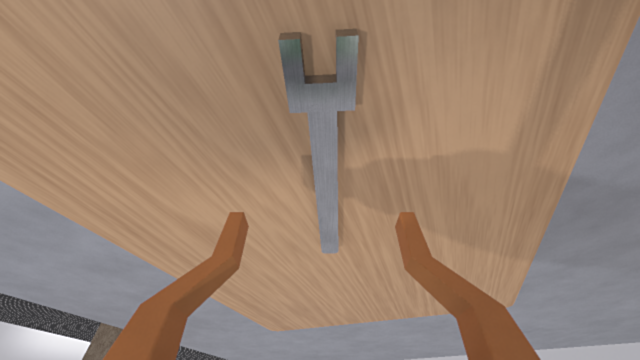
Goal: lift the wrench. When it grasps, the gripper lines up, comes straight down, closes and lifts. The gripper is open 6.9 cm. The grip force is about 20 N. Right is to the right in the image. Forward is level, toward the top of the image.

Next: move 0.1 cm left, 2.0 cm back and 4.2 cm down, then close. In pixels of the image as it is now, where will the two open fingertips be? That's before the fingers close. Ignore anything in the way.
[264, 183] and [374, 183]

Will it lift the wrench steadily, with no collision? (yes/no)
no

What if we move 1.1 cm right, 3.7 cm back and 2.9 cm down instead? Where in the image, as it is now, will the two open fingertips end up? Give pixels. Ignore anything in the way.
[284, 215] and [392, 215]

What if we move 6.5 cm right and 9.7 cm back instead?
[363, 298] and [459, 298]
